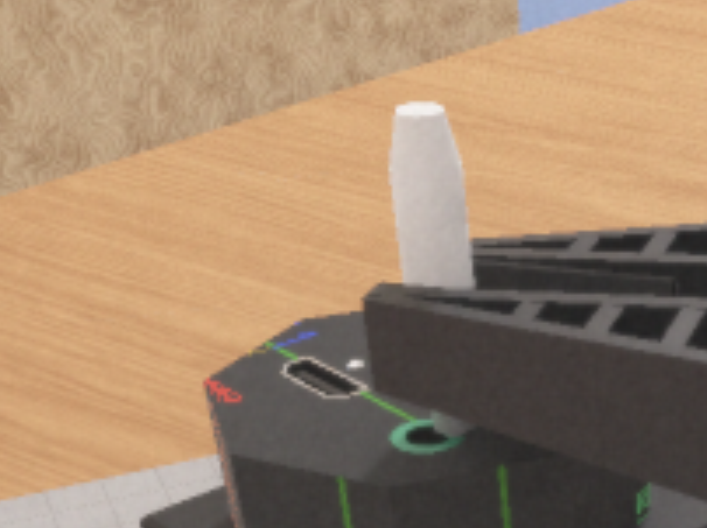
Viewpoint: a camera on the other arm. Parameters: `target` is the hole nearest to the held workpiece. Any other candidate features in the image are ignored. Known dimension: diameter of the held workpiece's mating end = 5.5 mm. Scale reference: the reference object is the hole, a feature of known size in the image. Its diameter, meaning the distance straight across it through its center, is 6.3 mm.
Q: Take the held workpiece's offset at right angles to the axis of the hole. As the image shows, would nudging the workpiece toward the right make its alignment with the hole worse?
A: Yes
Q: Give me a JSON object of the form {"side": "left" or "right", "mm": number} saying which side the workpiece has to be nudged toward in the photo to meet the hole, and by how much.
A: {"side": "left", "mm": 3.6}
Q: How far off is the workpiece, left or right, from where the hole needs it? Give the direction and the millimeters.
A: 3.6 mm right
